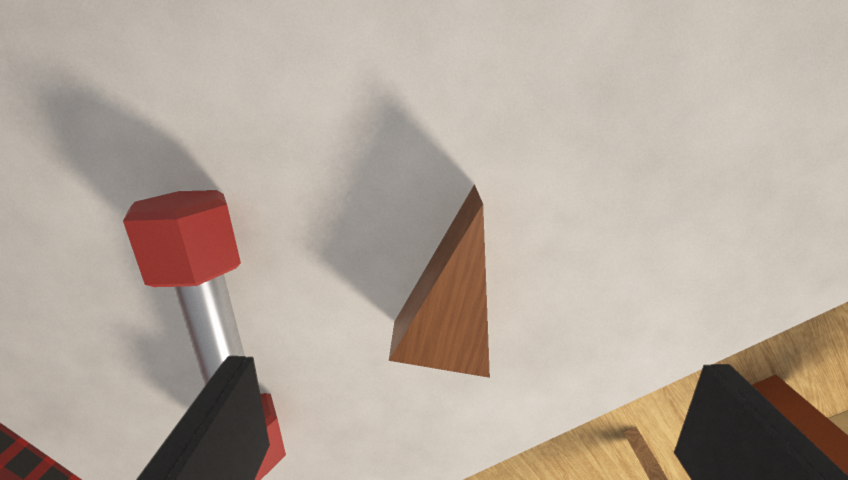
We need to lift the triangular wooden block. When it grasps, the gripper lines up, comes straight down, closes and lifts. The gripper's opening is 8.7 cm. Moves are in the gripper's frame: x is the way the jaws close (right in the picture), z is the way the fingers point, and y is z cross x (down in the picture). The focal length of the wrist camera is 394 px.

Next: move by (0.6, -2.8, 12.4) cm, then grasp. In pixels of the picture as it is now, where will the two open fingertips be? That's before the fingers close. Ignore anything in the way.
(369, 158) and (554, 160)

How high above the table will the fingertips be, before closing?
1.9 cm

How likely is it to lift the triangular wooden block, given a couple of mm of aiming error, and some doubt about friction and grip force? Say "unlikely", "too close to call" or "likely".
unlikely

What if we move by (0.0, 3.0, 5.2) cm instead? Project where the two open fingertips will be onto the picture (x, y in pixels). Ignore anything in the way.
(332, 357) and (577, 361)

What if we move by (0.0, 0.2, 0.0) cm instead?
(264, 410) and (683, 418)

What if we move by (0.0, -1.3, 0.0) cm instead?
(253, 352) and (703, 359)

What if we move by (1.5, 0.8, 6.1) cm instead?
(375, 292) and (620, 296)

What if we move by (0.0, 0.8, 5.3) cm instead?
(327, 303) and (585, 307)
